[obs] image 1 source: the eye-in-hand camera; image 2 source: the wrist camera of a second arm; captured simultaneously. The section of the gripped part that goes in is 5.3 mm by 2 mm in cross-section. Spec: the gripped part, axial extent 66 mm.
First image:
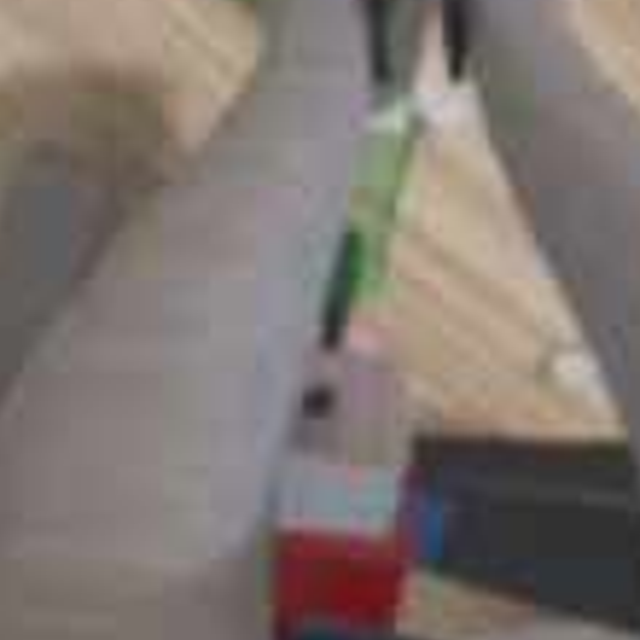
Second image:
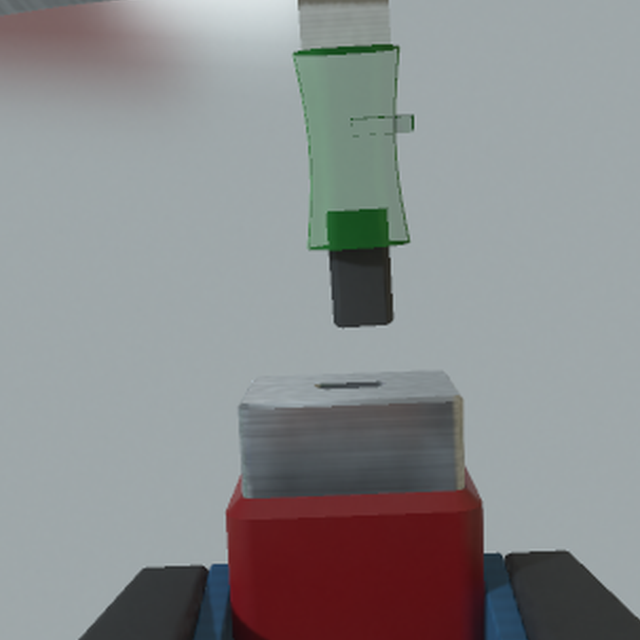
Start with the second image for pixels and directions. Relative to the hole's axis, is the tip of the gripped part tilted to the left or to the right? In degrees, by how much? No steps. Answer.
2 deg right

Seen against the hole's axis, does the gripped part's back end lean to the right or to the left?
Left

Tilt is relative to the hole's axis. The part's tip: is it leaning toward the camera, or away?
away

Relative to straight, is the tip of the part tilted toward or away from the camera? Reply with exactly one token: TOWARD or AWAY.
AWAY
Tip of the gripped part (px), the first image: (329, 338)
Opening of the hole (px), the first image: (319, 397)
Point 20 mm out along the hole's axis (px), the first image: (352, 200)
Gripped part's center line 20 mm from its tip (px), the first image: (376, 141)
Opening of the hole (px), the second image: (350, 385)
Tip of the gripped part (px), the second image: (364, 324)
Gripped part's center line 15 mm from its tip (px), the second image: (352, 149)
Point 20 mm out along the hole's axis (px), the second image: (341, 155)
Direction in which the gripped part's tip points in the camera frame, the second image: [0.06, 0.97, 0.23]
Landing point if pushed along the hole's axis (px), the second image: (366, 385)
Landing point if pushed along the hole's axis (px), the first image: (321, 389)
